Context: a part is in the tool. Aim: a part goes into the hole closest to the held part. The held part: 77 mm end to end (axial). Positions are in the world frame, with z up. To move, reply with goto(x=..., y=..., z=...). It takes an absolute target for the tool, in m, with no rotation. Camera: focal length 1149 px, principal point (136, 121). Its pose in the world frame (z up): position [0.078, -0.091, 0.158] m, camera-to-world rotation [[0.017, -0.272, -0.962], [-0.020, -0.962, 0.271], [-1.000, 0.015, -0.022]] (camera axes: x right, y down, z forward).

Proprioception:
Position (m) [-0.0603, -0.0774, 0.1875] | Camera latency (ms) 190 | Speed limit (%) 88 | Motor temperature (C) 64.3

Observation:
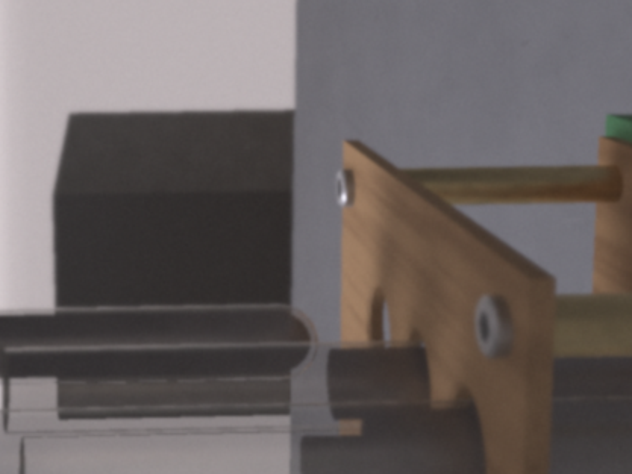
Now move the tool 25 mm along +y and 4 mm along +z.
goto(x=-0.0603, y=-0.0524, z=0.1915)
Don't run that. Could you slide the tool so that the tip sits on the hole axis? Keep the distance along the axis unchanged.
goto(x=-0.0608, y=-0.0764, z=0.1875)
